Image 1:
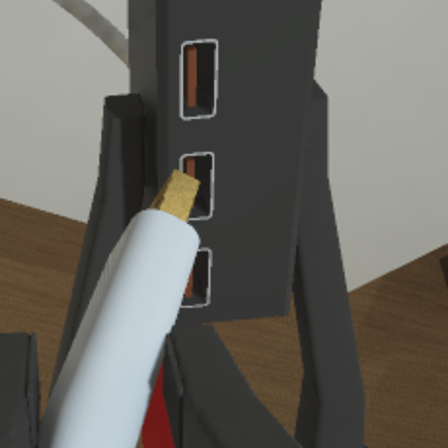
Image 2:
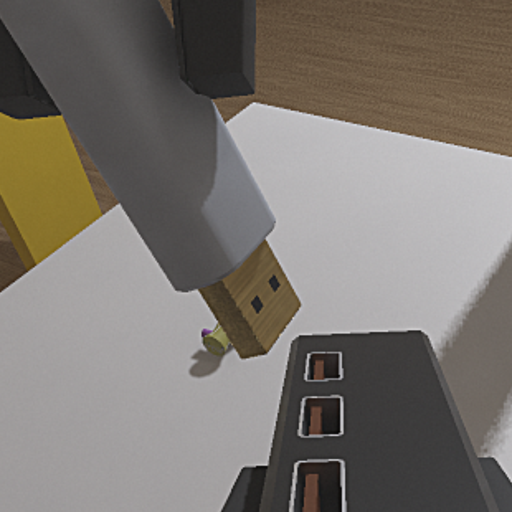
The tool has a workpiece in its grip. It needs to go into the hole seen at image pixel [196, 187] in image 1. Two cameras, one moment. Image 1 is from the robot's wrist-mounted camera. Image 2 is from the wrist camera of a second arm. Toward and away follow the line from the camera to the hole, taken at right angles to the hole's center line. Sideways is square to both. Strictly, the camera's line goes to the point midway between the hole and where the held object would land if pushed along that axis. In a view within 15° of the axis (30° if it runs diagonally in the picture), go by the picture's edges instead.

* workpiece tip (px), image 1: (171, 198)
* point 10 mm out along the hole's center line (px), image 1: (209, 218)
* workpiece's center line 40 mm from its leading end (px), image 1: (97, 401)
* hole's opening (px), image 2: (321, 415)
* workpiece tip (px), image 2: (273, 332)
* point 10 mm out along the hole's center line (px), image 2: (317, 344)
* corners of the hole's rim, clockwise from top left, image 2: (305, 398), (340, 397), (340, 434), (301, 436)
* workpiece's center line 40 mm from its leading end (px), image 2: (101, 39)
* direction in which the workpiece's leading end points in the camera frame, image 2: [0.44, 0.78, 0.45]
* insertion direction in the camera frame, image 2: [0.05, 0.93, 0.36]
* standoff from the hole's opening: 10.5 mm
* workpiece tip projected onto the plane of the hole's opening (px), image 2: (278, 403)
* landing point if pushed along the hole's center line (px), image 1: (160, 166)
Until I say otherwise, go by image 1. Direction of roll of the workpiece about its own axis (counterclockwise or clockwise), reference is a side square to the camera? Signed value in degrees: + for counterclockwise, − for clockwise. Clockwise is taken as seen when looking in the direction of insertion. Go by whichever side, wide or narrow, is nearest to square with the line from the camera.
-10
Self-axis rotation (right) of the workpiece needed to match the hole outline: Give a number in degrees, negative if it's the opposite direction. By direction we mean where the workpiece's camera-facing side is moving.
-25
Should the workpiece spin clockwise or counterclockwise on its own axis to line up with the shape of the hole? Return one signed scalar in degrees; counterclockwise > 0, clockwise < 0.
25
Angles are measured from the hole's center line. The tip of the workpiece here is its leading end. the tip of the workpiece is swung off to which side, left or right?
right
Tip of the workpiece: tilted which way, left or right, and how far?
25° to the right
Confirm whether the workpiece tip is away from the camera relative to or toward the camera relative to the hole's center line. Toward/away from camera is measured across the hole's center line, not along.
toward
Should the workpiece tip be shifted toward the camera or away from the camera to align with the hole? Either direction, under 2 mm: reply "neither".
away
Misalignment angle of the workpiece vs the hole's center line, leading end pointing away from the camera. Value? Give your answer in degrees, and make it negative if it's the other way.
-1
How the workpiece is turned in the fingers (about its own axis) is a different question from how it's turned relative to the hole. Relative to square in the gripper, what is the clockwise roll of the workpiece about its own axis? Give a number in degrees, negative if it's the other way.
23
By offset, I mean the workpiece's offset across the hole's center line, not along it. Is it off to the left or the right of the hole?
left
